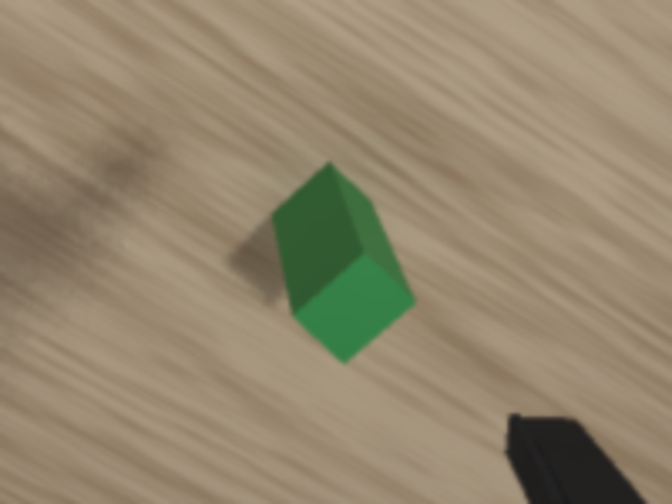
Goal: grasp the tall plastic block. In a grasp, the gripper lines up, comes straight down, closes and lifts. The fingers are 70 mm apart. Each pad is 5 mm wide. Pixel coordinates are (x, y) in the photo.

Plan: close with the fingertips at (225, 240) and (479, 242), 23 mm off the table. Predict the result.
It's held firmly, and lifts cleanly.
